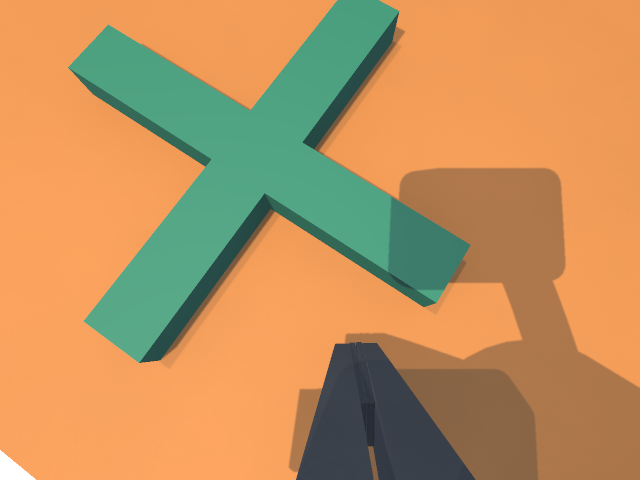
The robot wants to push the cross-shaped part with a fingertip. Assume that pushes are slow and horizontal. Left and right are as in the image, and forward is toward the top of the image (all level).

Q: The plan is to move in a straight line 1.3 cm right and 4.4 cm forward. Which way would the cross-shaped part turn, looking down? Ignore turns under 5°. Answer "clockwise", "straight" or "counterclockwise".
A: counterclockwise
